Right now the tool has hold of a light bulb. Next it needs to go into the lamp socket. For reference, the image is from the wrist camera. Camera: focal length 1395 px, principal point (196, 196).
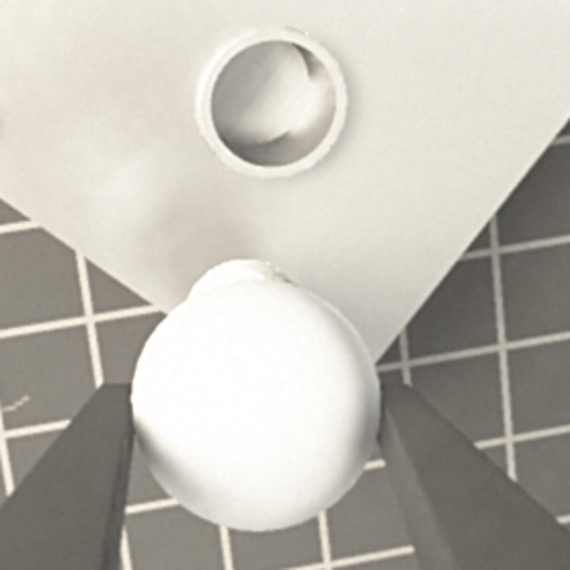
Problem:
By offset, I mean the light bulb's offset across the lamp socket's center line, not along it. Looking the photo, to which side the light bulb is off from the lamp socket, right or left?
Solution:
Left

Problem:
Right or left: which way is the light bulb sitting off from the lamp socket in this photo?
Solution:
left

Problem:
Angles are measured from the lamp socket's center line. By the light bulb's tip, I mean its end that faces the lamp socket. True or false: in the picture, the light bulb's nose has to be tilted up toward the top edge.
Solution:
True

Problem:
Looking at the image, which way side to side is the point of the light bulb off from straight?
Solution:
Right

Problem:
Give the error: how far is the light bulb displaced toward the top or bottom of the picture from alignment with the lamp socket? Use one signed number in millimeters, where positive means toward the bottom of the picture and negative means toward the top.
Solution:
+28 mm
